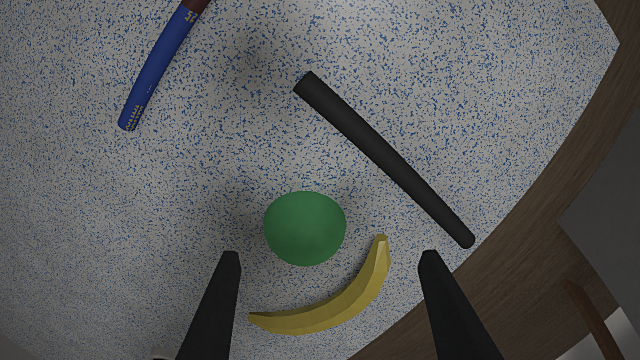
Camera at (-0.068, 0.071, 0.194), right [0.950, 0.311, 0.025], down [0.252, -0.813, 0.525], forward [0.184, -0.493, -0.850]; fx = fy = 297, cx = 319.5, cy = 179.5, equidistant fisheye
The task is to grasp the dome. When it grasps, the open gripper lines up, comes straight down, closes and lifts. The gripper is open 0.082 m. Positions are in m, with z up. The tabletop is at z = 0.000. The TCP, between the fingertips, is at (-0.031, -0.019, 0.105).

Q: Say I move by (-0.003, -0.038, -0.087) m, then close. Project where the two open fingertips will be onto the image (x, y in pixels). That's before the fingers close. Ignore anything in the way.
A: (249, 207) and (359, 208)

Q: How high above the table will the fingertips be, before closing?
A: 0.018 m

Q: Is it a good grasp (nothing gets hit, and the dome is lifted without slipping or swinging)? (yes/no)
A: no

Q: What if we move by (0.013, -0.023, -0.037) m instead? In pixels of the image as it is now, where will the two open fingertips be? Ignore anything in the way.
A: (267, 245) and (403, 244)

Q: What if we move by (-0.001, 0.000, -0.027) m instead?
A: (248, 221) and (405, 221)
